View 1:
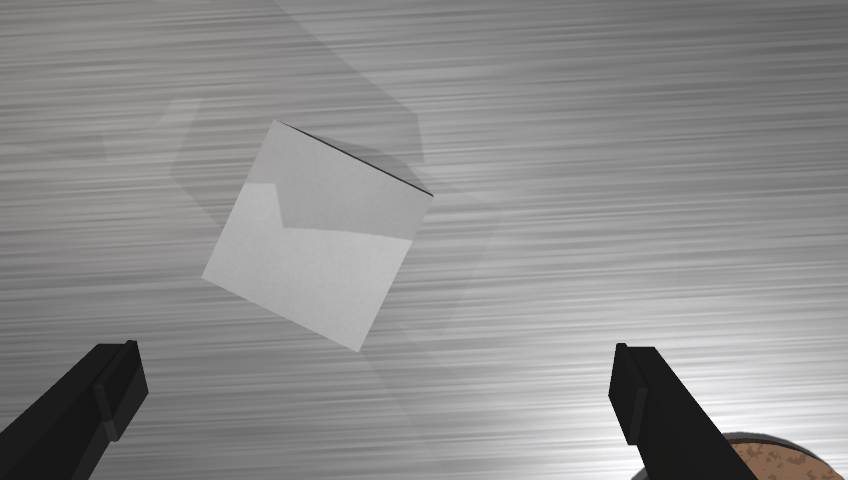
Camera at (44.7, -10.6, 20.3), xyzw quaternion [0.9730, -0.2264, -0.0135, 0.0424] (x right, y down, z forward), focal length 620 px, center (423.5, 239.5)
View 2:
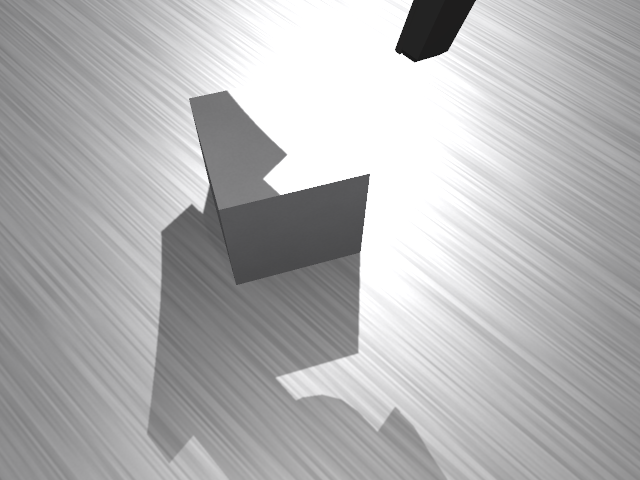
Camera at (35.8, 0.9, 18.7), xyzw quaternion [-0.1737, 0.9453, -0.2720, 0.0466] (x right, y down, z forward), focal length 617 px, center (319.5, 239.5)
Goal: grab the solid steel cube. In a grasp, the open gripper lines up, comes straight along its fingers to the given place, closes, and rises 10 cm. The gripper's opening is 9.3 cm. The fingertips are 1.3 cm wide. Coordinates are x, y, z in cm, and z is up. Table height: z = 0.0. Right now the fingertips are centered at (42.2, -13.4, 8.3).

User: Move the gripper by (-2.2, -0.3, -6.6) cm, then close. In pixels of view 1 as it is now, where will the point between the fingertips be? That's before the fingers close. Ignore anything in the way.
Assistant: (334, 343)

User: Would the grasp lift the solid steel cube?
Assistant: No

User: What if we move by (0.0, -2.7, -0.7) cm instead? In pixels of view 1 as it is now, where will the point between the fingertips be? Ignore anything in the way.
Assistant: (436, 470)

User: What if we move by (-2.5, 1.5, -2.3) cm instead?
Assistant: (260, 328)
